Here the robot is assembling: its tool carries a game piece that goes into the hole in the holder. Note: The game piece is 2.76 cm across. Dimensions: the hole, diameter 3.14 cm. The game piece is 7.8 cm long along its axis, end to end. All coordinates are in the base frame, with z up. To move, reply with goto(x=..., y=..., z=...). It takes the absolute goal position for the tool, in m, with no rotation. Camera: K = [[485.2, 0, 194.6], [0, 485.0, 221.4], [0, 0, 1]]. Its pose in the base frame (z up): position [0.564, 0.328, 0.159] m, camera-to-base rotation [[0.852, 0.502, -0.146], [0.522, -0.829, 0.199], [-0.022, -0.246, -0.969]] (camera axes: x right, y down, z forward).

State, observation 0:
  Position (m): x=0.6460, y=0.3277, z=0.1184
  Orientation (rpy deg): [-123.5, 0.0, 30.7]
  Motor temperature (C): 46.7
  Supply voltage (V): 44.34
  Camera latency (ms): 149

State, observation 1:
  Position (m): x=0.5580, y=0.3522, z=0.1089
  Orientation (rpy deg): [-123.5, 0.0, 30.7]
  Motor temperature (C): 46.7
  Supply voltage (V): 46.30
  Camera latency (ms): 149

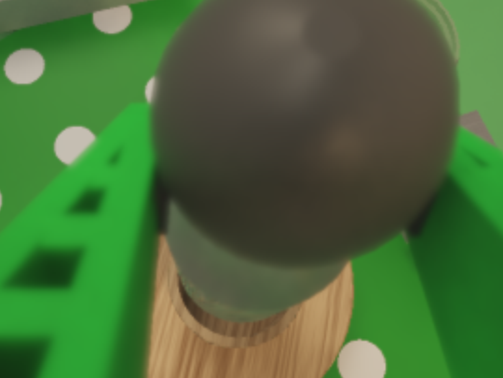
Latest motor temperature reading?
46.7 C
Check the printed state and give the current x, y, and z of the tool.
x=0.5580, y=0.3522, z=0.1089
